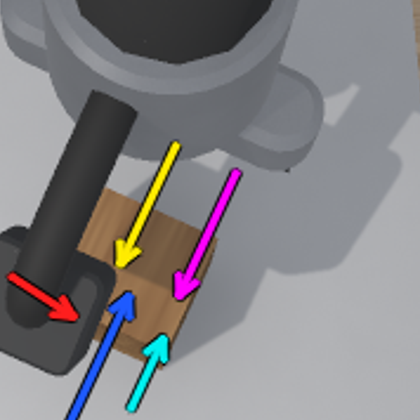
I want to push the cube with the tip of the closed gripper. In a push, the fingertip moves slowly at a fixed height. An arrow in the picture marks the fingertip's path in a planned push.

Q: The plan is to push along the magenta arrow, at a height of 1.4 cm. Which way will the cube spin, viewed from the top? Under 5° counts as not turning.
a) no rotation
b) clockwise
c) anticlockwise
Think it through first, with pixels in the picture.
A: The push goes from (236, 172) to (179, 295).
In the picture, it goes mostly down.
The center of mass is at (133, 280). Projected to the push's height, it's at (132, 284).
The push's line passes right of the center of mass.
Pushing down, right of the center of mass, turns it clockwise.
Answer: b
